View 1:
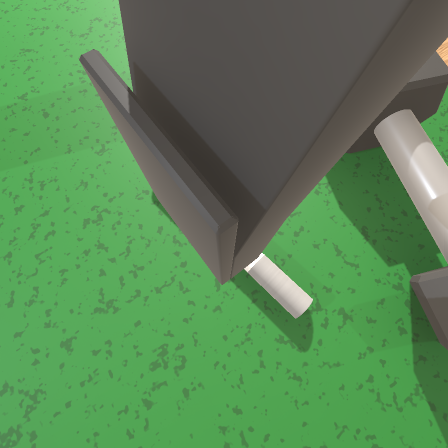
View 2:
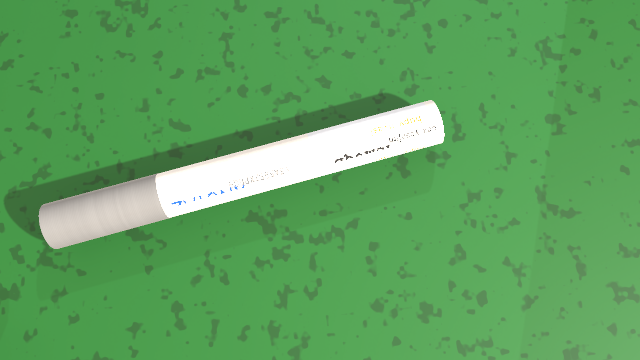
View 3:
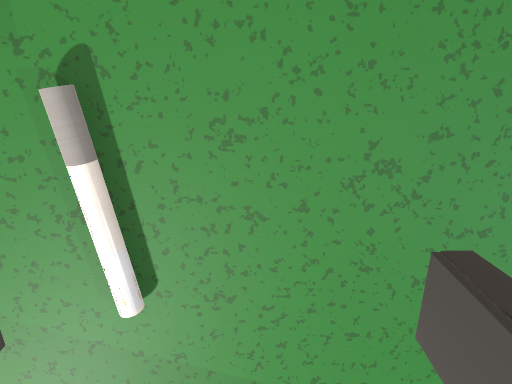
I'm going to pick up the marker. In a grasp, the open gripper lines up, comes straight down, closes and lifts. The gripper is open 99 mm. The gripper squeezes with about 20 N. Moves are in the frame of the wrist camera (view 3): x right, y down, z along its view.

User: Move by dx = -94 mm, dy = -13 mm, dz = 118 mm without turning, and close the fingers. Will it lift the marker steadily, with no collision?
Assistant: Yes
